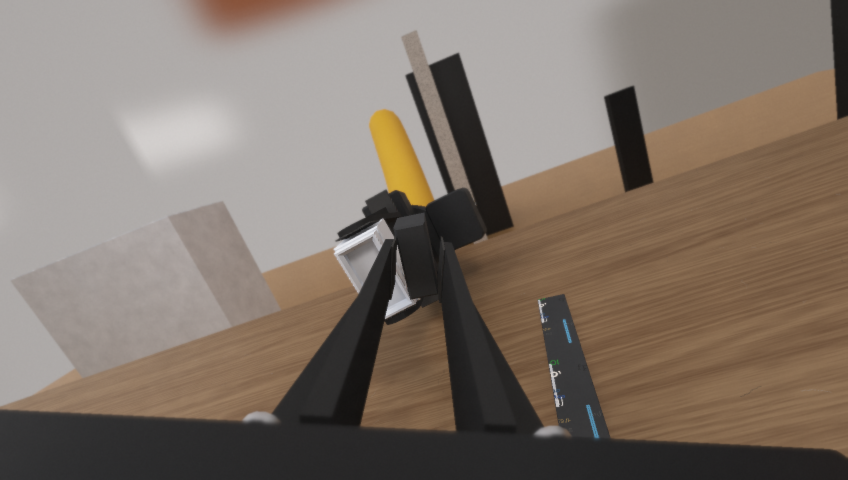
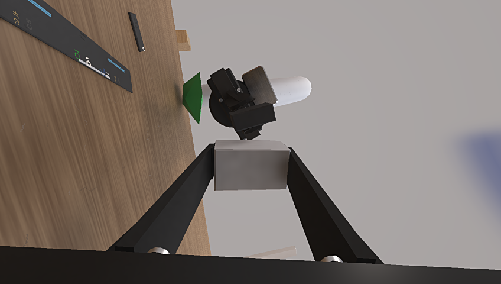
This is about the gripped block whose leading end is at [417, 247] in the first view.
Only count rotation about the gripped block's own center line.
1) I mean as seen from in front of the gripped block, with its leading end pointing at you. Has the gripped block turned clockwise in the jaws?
Yes
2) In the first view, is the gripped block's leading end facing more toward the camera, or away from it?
Away
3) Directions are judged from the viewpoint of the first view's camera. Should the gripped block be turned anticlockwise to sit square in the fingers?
No
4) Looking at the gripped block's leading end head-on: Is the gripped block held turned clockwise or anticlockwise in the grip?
Clockwise
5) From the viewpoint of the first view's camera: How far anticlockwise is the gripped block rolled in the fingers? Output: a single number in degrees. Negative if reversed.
15
